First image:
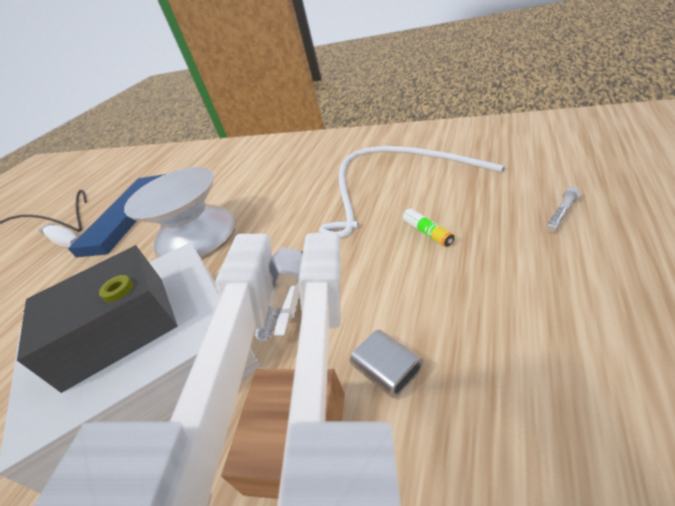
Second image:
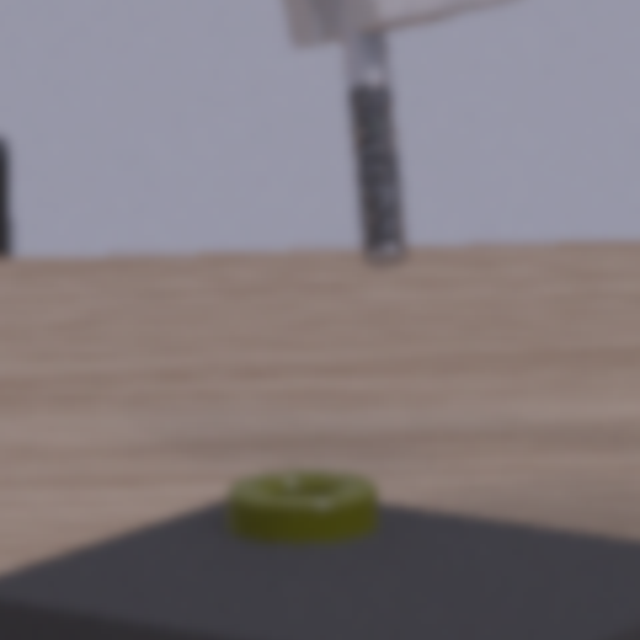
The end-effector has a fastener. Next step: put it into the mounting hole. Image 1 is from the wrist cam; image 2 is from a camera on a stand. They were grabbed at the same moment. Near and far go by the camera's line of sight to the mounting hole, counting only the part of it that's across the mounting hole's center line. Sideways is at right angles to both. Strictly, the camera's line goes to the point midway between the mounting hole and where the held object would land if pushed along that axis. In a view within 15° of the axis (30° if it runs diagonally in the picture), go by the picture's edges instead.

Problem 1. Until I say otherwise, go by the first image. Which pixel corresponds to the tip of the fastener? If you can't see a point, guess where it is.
[263, 334]
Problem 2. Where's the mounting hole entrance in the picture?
[113, 285]
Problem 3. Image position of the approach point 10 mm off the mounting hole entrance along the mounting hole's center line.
[101, 271]
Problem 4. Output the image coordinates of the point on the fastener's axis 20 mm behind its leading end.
[273, 305]
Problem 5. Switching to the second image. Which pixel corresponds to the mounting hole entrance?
[302, 486]
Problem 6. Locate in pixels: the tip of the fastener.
[386, 260]
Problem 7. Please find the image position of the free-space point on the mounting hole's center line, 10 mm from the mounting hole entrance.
[300, 388]
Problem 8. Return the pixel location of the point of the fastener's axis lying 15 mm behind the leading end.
[375, 150]
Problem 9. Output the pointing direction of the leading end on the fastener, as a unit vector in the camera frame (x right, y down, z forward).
[0.09, 0.95, -0.31]
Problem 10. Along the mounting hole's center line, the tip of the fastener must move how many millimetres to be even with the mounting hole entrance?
5 mm
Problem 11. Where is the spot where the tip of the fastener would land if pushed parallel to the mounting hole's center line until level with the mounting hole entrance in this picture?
[386, 299]
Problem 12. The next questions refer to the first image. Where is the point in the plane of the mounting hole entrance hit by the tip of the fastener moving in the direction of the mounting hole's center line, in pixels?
[268, 342]
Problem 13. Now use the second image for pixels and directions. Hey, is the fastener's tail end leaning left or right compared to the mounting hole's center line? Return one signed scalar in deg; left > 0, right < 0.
4
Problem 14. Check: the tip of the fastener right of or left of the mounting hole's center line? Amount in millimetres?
10 mm right
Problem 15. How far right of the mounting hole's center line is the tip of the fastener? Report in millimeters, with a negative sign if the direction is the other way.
10
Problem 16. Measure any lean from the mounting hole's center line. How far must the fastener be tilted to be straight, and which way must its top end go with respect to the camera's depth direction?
32 degrees, top end toward the camera
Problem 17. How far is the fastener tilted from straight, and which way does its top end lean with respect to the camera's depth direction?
32 degrees, top end away from the camera
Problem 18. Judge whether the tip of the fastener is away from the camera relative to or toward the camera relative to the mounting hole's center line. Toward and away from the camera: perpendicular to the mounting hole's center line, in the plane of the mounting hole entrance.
away
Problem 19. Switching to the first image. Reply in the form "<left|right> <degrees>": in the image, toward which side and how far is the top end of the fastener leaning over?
right 17
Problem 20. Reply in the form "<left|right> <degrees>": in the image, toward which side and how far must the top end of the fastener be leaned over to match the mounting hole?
left 17
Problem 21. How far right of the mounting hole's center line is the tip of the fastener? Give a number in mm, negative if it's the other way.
35
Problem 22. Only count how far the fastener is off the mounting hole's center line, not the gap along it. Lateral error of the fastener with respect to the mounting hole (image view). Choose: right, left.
Right
